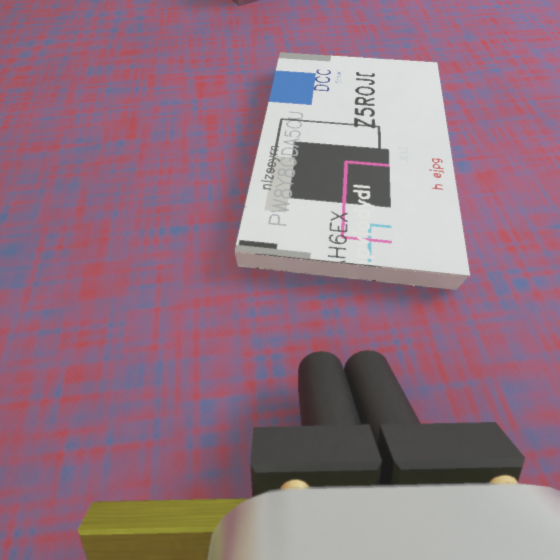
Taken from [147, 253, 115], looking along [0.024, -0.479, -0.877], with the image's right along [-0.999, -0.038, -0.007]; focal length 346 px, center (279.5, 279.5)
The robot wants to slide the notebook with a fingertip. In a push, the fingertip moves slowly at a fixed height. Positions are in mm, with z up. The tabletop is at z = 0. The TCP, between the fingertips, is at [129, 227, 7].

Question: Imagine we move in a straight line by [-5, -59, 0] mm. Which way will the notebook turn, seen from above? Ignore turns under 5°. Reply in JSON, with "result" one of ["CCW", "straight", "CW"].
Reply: {"result": "straight"}
